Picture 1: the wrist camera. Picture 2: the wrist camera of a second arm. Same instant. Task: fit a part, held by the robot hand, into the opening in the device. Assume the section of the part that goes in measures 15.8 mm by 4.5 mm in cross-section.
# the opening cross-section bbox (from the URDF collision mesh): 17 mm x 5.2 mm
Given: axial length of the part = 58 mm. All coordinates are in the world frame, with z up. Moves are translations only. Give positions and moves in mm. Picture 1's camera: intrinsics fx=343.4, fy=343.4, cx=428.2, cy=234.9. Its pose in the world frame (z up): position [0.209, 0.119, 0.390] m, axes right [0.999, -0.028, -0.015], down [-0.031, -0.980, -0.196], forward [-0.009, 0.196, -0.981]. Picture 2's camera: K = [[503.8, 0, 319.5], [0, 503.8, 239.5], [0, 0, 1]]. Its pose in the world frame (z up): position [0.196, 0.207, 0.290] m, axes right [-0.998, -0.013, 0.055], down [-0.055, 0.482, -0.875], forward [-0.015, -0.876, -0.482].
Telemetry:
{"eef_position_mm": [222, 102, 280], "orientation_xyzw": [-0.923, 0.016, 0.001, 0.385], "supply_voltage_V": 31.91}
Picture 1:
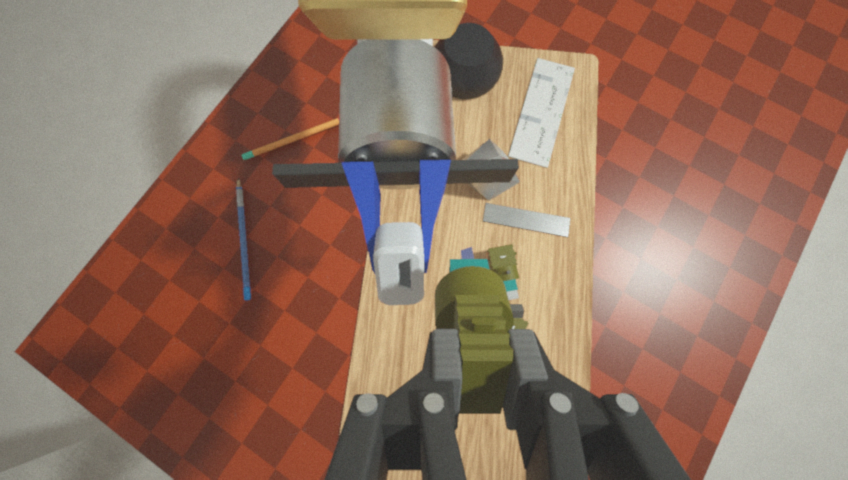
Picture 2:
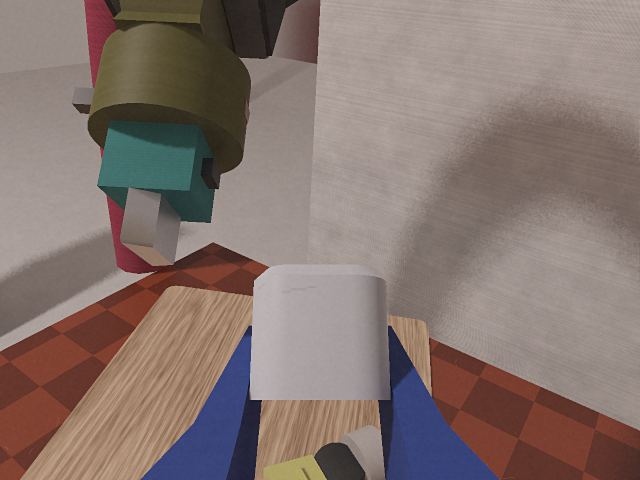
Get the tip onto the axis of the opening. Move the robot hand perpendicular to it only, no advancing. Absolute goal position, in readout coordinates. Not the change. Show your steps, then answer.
Now at [222, 102, 280]
Move by [-26, -6, -5]
x: 222 - 26 = 196
y: 102 - 6 = 96
z: 280 - 5 = 275
Answer: [196, 96, 275]
